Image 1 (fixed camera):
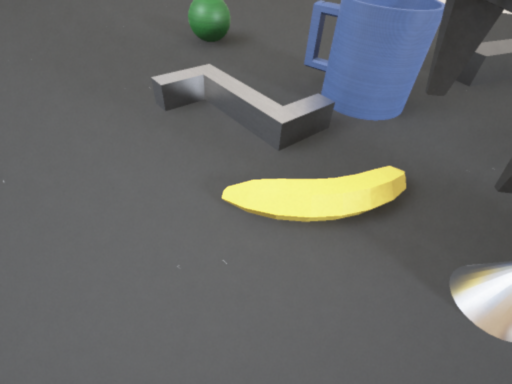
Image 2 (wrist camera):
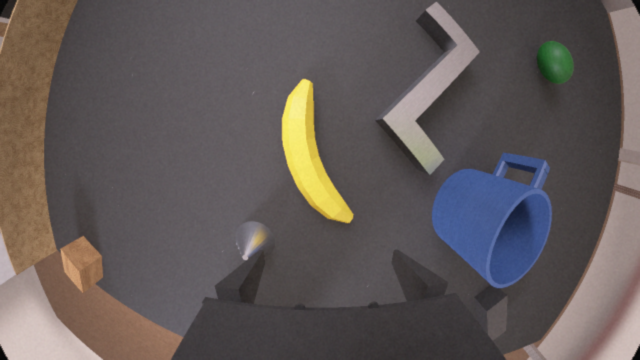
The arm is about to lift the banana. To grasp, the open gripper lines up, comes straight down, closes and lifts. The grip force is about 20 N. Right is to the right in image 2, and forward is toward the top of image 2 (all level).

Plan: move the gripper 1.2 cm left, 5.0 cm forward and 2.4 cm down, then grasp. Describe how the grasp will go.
The fingers miss it, and close on air.

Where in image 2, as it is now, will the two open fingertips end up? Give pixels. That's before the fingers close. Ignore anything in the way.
(250, 181) and (373, 183)

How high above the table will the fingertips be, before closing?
2.9 cm

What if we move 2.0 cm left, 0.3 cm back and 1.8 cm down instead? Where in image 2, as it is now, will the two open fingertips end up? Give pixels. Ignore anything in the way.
(245, 247) and (361, 250)

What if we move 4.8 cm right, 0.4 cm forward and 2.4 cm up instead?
(333, 271) and (463, 260)
